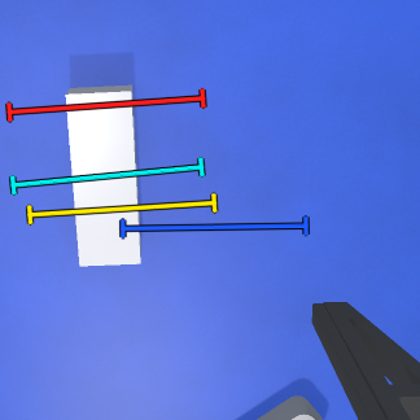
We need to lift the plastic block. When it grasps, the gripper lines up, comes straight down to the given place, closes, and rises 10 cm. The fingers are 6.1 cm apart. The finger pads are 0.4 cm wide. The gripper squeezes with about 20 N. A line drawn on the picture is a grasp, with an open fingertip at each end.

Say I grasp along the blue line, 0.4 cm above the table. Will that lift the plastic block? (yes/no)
no
